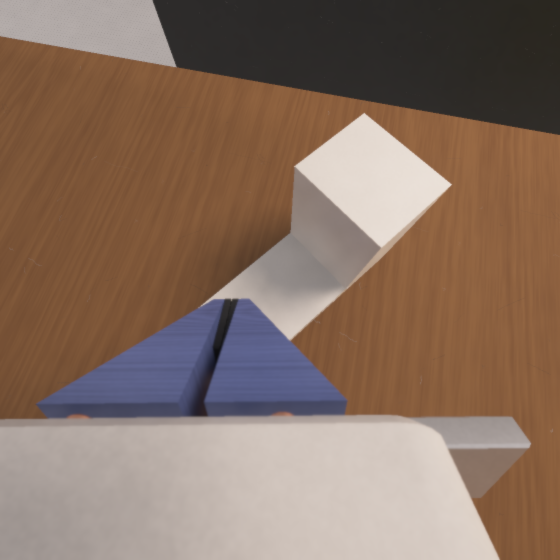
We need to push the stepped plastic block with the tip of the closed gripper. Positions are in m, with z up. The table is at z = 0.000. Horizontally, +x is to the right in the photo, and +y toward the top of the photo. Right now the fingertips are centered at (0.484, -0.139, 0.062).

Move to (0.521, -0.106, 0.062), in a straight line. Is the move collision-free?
No.

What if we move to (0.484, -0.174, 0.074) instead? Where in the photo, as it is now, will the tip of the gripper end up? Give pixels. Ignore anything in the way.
(220, 427)
